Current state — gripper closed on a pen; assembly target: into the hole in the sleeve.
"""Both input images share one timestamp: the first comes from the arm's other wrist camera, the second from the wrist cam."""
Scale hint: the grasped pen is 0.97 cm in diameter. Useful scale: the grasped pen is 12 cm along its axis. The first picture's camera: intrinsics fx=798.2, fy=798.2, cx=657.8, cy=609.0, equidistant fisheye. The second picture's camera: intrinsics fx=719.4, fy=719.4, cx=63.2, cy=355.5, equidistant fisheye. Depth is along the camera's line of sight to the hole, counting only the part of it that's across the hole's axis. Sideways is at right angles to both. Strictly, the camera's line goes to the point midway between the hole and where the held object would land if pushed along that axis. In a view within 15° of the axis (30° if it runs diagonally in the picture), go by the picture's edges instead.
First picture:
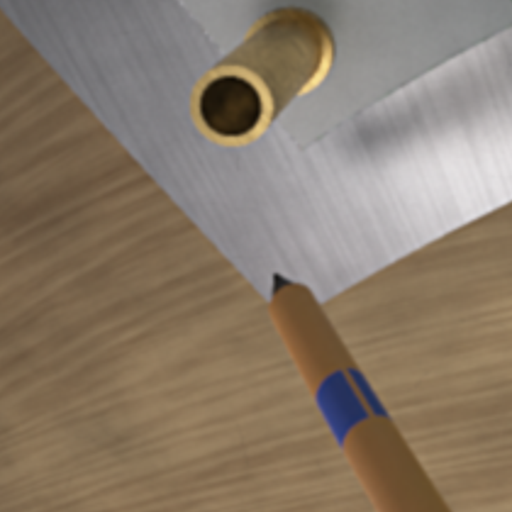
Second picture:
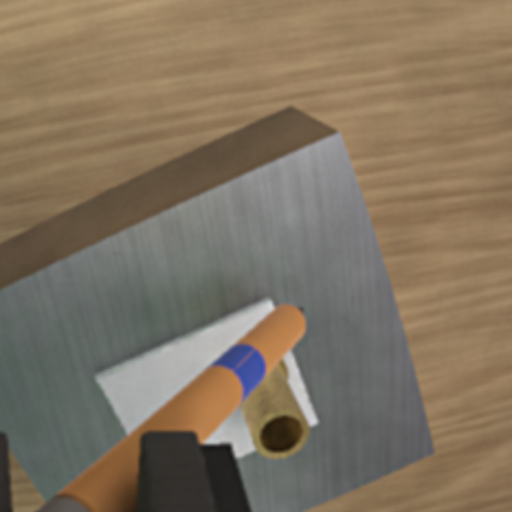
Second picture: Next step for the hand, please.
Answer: Swing the pen's rear end 25° right and 23° away from the camera, pivoting on its leading end. Move the pen 20.8 mm left and 33.3 mm away from the camera. Then guide it straight in.
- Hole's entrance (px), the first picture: (230, 106)
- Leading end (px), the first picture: (275, 275)
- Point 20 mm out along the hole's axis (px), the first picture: (186, 151)
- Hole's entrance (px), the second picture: (281, 434)
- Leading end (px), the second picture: (301, 309)
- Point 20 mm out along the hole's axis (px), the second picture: (299, 476)
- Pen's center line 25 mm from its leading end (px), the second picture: (271, 338)
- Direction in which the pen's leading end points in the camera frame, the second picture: [0.56, -0.33, 0.77]
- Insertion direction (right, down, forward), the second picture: [0.01, -0.47, 0.88]
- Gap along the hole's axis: 0.4 mm
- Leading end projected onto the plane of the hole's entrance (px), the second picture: (300, 308)
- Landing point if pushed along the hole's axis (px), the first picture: (275, 273)
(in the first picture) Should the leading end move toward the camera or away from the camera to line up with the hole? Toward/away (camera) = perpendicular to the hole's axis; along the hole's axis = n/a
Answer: Toward
